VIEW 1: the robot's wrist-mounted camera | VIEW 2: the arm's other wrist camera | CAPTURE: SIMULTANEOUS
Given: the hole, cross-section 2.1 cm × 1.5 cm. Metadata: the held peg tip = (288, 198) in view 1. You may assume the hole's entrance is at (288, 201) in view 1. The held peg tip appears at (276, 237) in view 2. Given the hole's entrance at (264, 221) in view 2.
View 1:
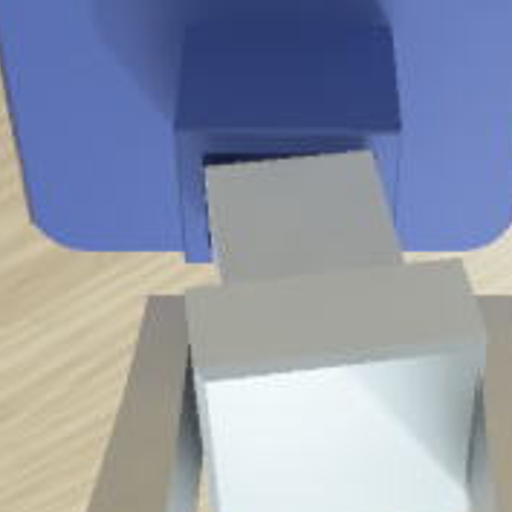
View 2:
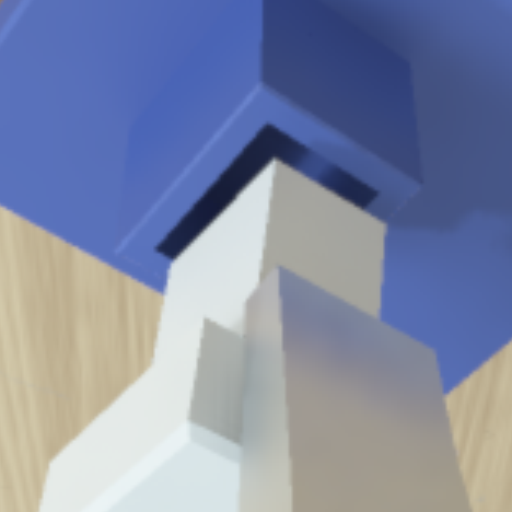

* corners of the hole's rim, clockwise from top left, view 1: (201, 152), (374, 153), (369, 246), (208, 246)
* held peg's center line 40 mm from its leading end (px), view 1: (341, 441)
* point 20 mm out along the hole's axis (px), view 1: (288, 310)
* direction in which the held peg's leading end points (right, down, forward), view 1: [-0.17, -0.71, 0.68]
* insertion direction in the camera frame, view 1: [-0.03, -0.71, 0.70]
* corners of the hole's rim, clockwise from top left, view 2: (267, 121), (380, 193), (262, 311), (153, 249)
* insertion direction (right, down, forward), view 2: [0.02, -0.73, 0.69]
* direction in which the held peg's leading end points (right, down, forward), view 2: [0.10, -0.79, 0.60]
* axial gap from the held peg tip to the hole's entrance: 1.4 mm
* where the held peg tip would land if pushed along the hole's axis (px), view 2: (276, 229)
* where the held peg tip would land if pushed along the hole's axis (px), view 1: (288, 191)

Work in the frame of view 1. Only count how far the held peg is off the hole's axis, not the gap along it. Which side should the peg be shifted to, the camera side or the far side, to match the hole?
The far side, 1.6 mm.

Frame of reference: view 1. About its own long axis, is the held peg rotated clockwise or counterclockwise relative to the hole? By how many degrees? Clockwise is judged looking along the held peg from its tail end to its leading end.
counterclockwise, 1°

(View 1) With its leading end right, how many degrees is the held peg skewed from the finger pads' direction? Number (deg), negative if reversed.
-10

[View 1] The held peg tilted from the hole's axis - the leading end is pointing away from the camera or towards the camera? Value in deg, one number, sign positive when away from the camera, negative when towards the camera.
0

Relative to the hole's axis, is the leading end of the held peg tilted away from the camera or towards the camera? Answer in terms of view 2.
towards

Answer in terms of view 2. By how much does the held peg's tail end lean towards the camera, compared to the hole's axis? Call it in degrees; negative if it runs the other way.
-6
